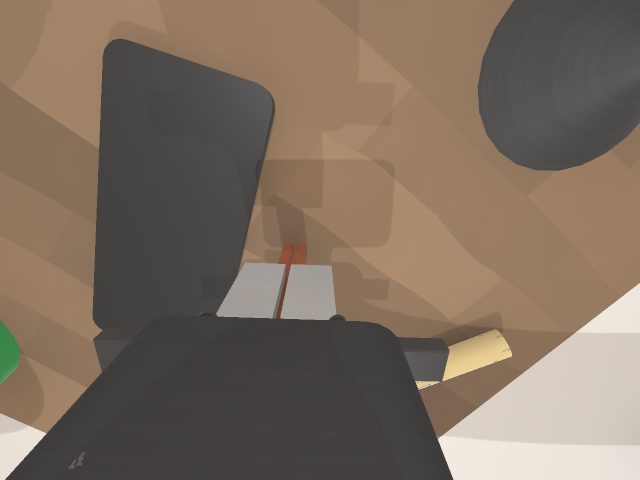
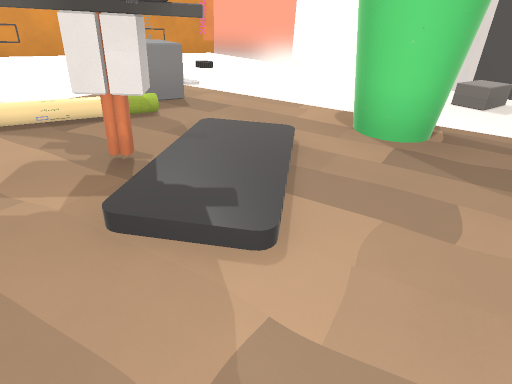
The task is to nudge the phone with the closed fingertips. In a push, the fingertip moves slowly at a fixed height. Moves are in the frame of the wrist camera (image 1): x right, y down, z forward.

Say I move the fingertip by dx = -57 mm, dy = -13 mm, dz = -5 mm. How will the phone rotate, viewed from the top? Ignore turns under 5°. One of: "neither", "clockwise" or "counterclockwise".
neither

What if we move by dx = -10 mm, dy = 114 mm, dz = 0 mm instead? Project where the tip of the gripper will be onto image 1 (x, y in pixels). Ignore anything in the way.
(275, 469)

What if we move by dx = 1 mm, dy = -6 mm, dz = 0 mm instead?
(297, 241)
